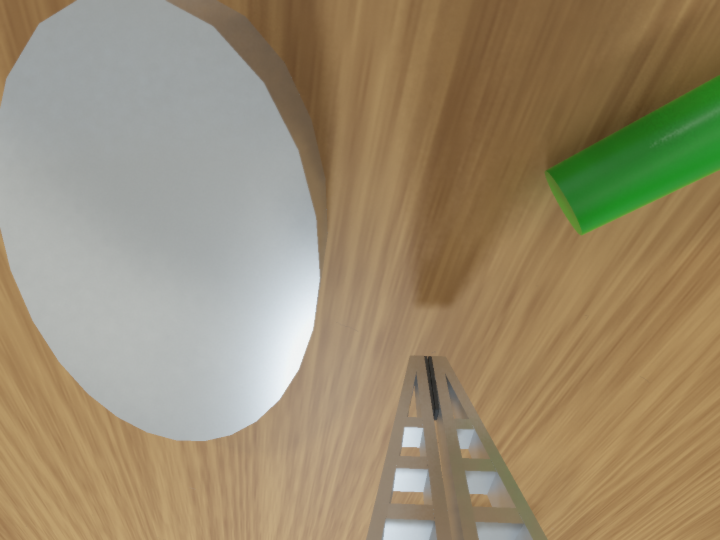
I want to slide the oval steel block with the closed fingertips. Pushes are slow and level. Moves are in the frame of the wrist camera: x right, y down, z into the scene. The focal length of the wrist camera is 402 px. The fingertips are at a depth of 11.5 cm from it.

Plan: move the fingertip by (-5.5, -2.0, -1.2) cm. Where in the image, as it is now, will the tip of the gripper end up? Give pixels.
(219, 295)

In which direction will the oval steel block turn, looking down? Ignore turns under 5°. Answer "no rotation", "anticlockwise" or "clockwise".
no rotation

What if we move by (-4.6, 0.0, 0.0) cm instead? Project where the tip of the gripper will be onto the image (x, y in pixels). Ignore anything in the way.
(267, 361)
